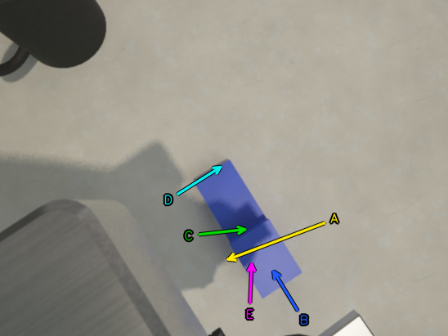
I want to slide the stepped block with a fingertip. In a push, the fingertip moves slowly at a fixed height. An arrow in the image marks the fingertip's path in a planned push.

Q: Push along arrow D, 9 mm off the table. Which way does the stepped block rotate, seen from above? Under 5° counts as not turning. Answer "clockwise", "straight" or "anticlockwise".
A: clockwise
